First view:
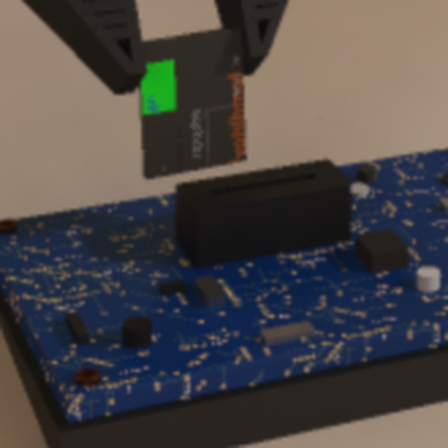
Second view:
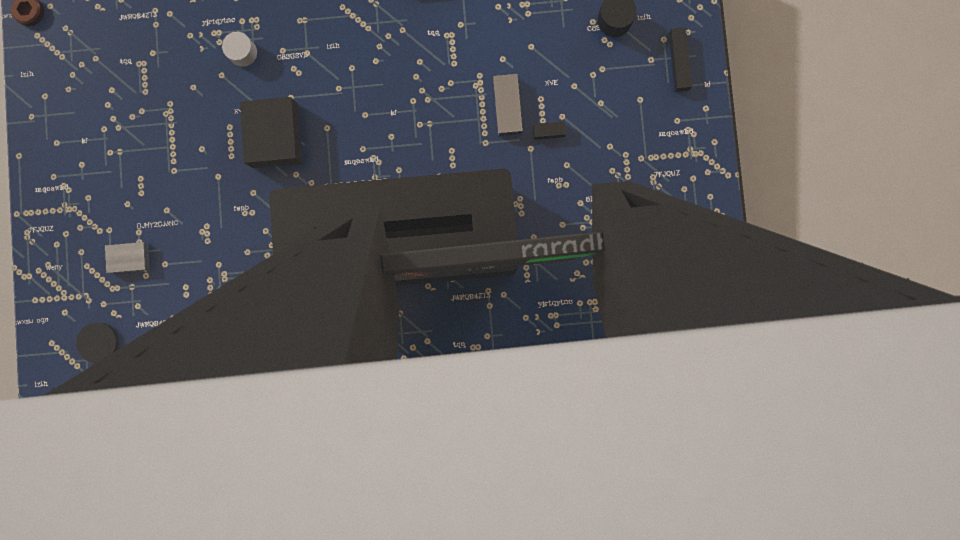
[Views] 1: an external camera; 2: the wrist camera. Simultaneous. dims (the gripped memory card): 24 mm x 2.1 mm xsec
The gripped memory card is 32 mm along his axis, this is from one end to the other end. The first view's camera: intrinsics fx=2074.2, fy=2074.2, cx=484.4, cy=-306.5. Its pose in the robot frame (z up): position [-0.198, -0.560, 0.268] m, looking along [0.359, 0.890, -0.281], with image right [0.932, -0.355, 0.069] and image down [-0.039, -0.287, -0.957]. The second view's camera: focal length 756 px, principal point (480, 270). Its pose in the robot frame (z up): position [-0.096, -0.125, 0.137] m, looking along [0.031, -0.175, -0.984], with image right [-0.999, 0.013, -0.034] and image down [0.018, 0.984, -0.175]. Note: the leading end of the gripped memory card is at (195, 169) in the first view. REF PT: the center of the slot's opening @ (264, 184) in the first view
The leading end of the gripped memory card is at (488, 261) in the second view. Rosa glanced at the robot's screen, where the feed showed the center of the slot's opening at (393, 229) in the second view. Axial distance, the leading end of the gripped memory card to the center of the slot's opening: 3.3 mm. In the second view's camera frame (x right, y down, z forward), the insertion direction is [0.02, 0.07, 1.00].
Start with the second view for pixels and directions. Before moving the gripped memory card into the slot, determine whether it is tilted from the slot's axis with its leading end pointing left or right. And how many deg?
2 degrees left

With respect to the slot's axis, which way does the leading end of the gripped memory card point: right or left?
left

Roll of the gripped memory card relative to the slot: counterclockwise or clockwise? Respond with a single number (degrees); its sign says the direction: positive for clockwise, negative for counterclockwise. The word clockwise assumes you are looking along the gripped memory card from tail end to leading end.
-1

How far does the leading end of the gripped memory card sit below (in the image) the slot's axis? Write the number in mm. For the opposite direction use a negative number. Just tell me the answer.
+5

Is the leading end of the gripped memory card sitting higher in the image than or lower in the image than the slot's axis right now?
lower

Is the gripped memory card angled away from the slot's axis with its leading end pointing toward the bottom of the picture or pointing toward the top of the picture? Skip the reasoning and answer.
up

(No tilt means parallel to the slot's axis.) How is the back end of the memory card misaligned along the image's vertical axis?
Tilted down
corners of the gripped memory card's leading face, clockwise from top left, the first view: (143, 177), (243, 158), (246, 161), (145, 180)
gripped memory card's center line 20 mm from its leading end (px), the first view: (191, 85)
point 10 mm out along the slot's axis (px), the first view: (264, 143)
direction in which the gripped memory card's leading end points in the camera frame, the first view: [0.02, 0.99, 0.15]
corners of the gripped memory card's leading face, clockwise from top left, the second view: (407, 263), (567, 246), (569, 260), (409, 277)
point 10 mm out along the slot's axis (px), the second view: (383, 221)
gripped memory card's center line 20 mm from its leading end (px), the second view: (490, 256)
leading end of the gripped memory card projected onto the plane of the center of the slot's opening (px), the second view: (488, 263)
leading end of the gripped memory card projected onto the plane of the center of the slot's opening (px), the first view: (195, 183)

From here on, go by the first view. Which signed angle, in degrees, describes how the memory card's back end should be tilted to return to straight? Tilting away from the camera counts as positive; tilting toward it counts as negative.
-2°
